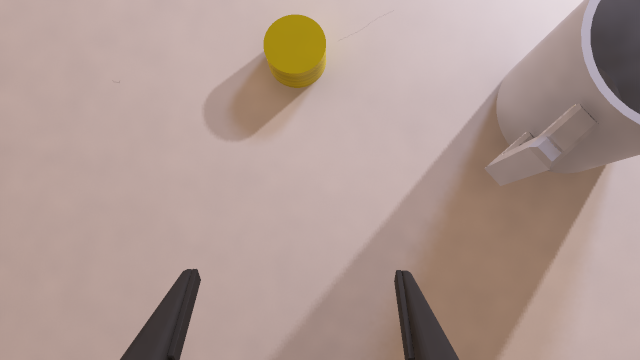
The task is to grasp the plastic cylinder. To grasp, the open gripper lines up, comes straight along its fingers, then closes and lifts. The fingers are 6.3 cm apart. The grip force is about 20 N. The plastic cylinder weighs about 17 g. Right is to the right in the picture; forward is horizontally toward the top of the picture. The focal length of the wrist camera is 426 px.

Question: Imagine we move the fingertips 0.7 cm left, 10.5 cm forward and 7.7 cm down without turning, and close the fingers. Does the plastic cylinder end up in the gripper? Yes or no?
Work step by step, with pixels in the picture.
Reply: Open fingertips: (237, 65) and (354, 65)
Their height above the table: 1.9 cm
Way in: clear.
The fingers overlap it by 0.5 cm from their tips.
They meet a corner or a slope.
That's too steep for friction to hold.
Answer: No
